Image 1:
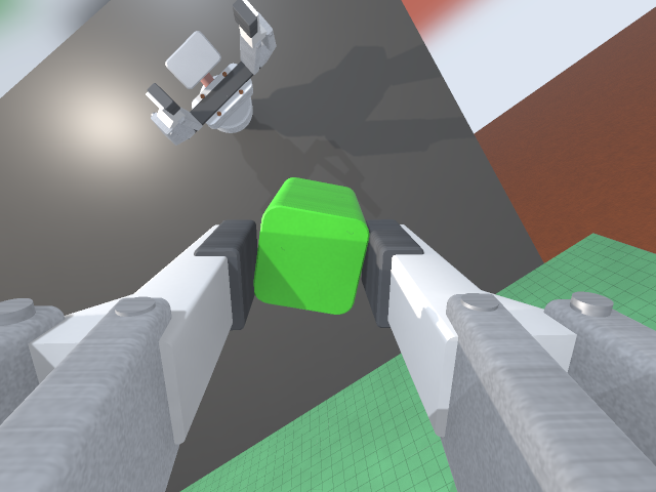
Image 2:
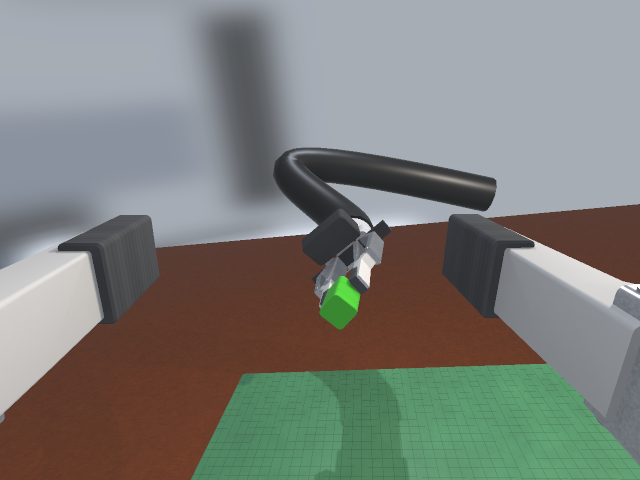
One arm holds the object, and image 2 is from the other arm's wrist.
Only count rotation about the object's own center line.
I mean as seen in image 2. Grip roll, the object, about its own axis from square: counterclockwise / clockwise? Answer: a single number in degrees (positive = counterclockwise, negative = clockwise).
10
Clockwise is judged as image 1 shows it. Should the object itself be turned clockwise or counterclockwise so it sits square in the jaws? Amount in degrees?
Counterclockwise, 10°
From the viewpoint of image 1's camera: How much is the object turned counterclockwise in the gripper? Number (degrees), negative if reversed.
-10
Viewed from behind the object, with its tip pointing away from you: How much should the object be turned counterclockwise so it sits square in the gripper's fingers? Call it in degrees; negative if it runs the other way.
10
